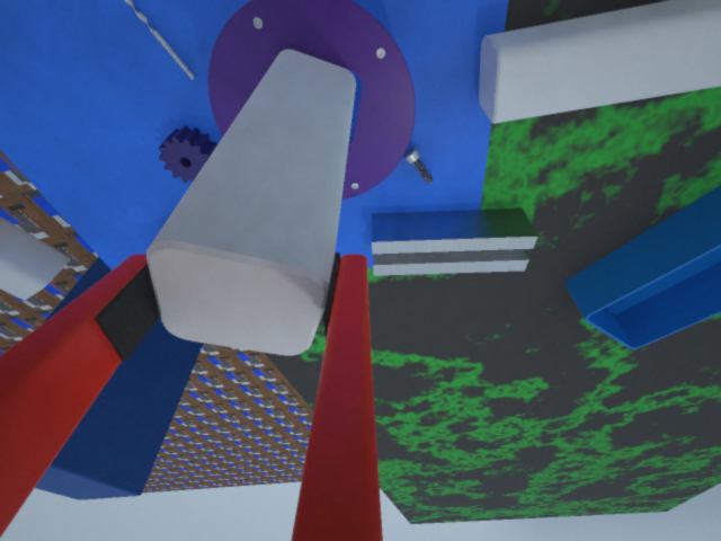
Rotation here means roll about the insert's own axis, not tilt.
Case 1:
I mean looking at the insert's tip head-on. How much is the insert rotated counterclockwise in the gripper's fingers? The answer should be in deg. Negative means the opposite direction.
+18
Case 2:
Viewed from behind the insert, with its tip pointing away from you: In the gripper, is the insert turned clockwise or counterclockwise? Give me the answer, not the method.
Clockwise
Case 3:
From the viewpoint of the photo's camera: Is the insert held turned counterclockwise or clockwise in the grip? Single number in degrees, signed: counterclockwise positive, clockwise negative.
-18
